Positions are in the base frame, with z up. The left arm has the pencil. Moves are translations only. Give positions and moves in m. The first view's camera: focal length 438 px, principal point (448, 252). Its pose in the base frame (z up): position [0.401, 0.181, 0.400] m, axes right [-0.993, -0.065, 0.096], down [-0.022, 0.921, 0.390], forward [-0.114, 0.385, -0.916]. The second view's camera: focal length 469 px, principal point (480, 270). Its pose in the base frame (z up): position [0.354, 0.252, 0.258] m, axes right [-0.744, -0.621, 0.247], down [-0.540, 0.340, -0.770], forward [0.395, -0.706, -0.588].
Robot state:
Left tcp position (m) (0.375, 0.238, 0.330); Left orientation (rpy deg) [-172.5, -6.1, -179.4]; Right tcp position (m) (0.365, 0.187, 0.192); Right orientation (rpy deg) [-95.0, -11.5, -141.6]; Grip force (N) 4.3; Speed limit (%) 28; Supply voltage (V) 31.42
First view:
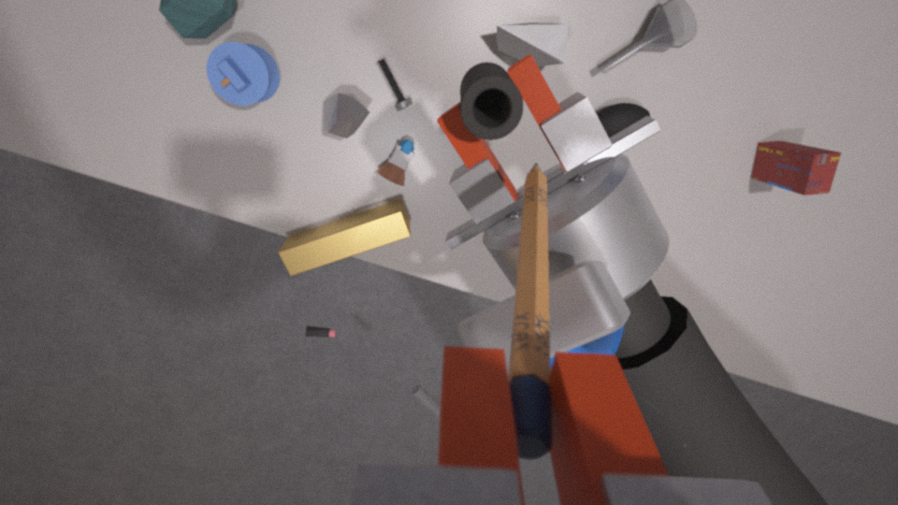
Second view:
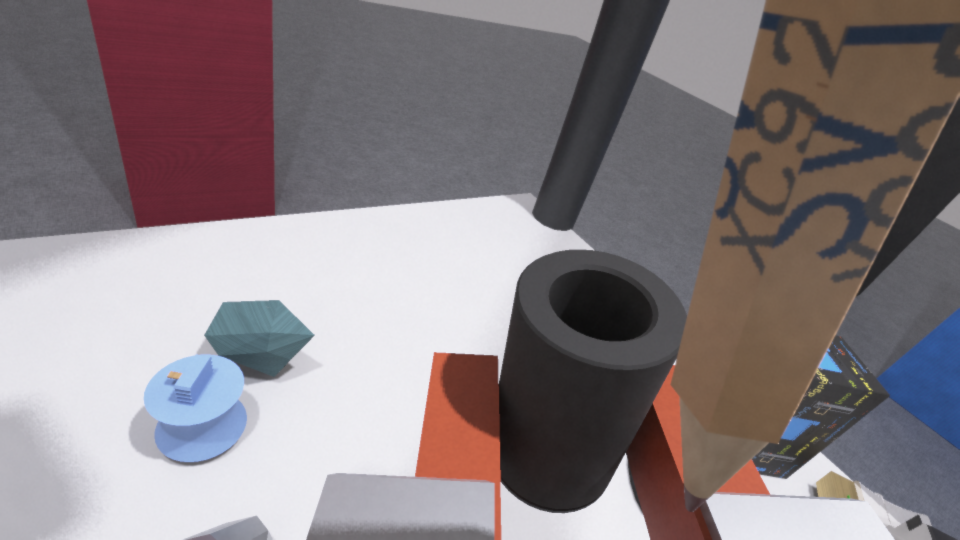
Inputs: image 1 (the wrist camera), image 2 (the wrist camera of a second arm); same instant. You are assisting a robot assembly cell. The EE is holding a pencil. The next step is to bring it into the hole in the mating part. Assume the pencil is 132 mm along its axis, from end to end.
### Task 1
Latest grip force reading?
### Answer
4.3 N

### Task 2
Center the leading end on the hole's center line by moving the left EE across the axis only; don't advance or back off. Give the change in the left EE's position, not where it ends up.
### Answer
(0.021, -0.021, 0.001)

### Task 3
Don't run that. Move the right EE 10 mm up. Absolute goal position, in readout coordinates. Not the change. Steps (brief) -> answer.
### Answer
Now at (0.365, 0.187, 0.192)
Move by (0.000, 0.000, 0.010)
x: 0.365 + 0.000 = 0.365
y: 0.187 + 0.000 = 0.187
z: 0.192 + 0.010 = 0.202
Answer: (0.365, 0.187, 0.202)
